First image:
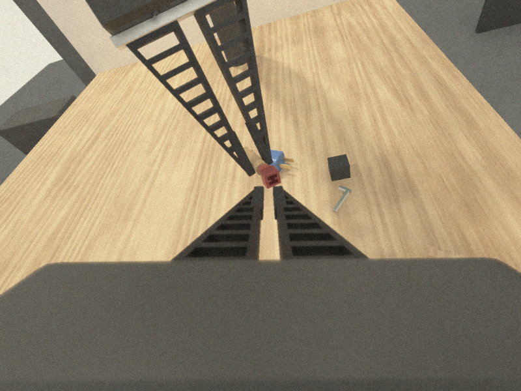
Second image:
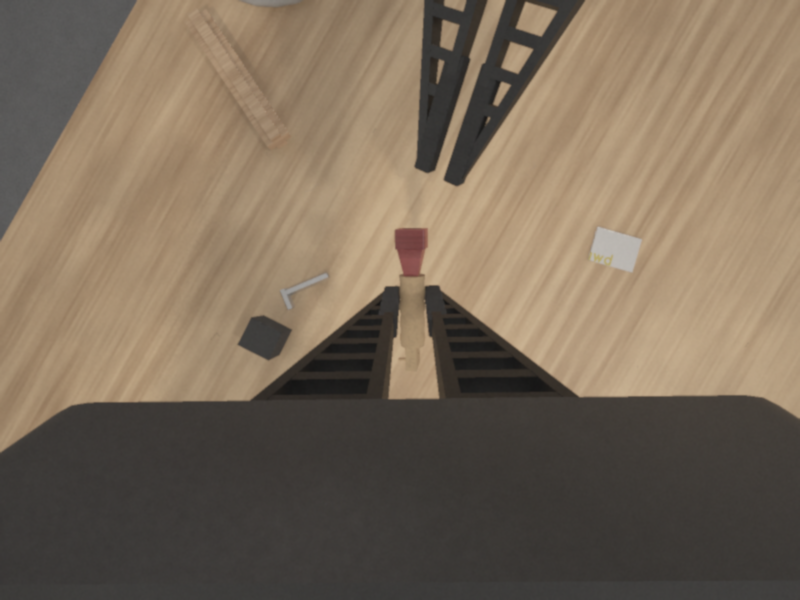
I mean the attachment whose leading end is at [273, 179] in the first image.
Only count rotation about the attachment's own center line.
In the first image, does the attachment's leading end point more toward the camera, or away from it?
toward
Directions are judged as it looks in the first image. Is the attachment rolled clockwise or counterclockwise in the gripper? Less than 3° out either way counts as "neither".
clockwise
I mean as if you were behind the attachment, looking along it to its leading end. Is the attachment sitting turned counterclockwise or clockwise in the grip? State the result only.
counterclockwise
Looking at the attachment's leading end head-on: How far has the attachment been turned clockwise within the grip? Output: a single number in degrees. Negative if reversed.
9
